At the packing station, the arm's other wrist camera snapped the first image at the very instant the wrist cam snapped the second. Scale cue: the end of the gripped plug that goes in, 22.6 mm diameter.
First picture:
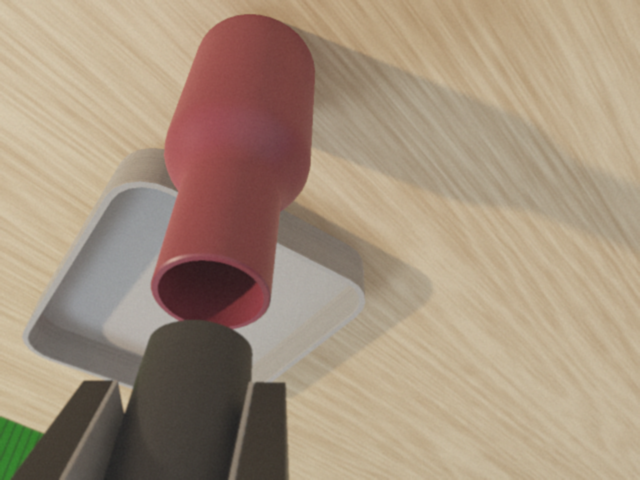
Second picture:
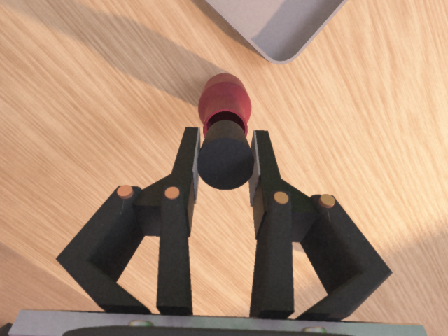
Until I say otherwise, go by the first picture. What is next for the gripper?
It's lined up and straight, so slide it straight in.
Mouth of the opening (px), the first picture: (211,296)
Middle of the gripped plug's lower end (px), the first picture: (200,350)
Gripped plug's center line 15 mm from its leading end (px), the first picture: (188,420)
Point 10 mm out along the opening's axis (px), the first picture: (203,333)
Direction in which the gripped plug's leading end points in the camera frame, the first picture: [0.01, -0.73, 0.69]
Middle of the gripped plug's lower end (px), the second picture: (225,139)
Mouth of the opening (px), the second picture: (225,130)
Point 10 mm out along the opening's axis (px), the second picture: (225,136)
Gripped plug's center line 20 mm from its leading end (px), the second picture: (225,154)
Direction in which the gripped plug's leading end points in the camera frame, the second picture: [0.02, -0.44, 0.90]
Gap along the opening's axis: 13.9 mm
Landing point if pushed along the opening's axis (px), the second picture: (225,130)
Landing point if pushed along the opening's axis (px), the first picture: (211,296)

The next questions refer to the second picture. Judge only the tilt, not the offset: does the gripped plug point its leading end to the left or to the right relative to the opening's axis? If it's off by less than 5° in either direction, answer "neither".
neither
